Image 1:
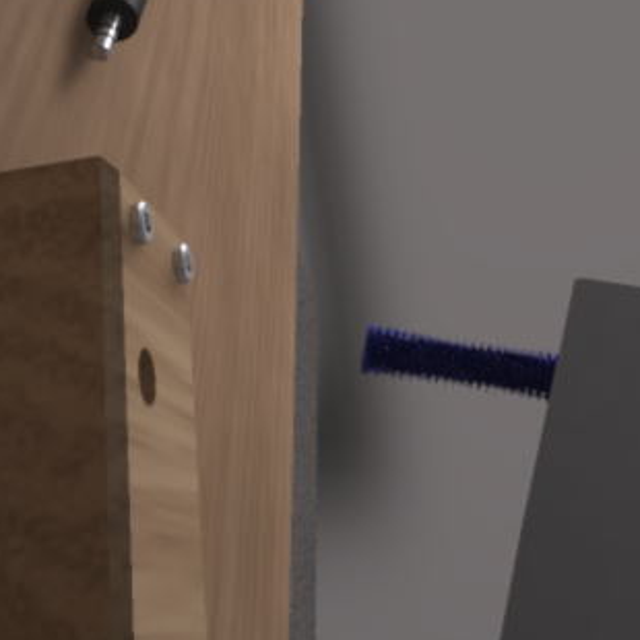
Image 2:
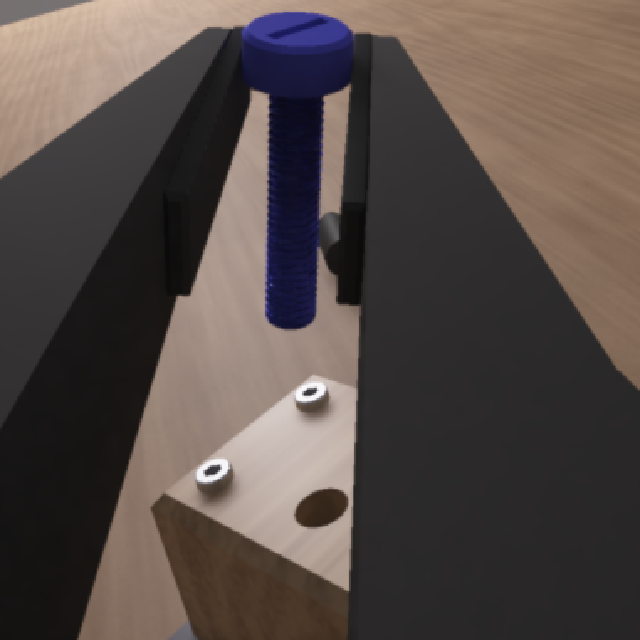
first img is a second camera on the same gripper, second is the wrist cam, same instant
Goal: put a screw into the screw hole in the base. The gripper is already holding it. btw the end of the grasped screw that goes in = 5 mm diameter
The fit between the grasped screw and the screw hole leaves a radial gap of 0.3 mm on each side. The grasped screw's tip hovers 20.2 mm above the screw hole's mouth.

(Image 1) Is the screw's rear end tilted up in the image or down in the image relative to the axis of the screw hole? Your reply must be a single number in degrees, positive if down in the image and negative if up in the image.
18.8

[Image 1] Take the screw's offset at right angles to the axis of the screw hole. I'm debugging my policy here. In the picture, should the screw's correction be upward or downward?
Upward

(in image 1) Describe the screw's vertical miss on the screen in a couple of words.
Too far down

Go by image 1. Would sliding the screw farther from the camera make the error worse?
Yes

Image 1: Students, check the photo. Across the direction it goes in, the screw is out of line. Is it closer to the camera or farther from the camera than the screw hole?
Farther
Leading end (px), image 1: (365, 348)
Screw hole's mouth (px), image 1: (147, 377)
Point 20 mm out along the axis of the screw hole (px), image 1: (359, 338)
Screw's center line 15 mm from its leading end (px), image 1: (517, 372)
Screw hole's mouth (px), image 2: (321, 507)
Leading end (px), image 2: (290, 315)
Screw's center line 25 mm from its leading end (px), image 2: (297, 75)
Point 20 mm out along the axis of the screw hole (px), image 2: (268, 329)
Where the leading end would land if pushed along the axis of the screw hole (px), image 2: (342, 493)
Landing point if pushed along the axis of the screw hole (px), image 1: (155, 387)

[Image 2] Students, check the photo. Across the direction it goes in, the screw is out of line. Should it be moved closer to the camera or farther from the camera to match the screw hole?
Closer

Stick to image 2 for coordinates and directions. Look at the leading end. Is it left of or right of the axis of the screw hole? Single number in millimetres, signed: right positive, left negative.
2.4

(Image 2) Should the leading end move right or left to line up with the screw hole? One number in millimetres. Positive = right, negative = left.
-2.4
